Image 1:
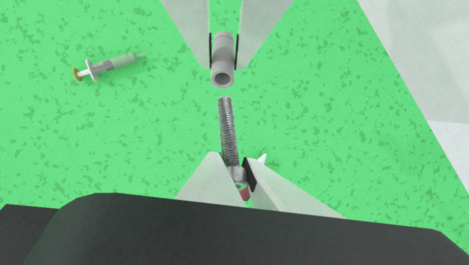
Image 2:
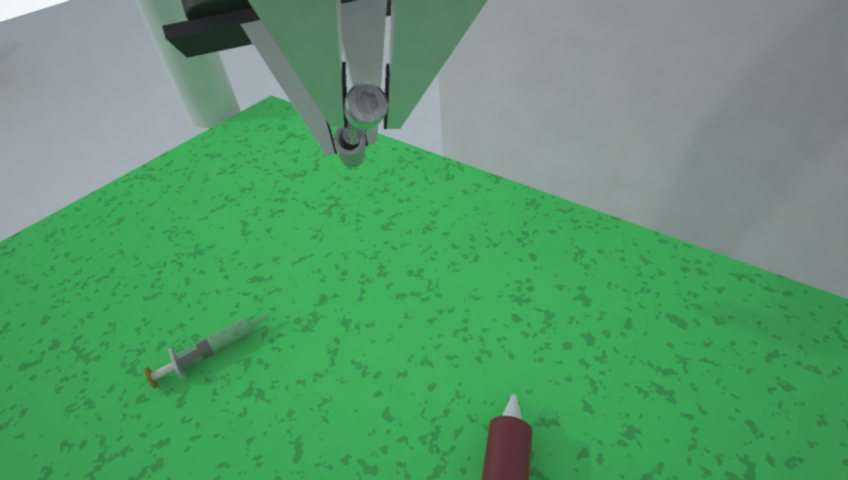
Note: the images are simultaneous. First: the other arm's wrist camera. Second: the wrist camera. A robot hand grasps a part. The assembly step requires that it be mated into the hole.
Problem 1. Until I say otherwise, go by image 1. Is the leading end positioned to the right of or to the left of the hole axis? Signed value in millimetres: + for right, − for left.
1
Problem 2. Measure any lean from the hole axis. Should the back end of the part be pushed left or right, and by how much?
Left, 5.9°
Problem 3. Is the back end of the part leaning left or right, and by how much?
Right, 5.9°
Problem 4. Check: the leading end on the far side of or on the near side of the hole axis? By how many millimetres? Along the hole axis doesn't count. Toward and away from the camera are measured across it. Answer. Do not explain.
far side, 1 mm
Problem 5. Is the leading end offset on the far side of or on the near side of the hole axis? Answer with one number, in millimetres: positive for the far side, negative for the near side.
1
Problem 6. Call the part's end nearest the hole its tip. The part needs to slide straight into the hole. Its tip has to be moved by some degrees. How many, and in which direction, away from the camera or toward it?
3.1 degrees, away from the camera.
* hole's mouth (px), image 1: x=222, y=79
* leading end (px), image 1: x=224, y=100
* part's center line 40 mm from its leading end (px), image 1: x=231, y=170
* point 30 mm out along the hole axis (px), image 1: x=221, y=123
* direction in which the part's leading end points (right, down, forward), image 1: [-0.10, -0.85, 0.52]
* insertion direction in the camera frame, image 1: [0.00, -0.82, 0.57]
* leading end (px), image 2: x=352, y=134
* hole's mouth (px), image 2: x=349, y=139
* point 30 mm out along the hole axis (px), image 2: x=346, y=121
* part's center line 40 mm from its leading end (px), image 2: x=364, y=109
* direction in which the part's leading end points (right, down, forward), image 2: [-0.23, -0.04, 0.97]
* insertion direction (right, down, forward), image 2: [-0.12, -0.01, 0.99]
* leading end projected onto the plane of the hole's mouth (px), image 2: x=353, y=141
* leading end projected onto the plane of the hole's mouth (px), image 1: x=224, y=82
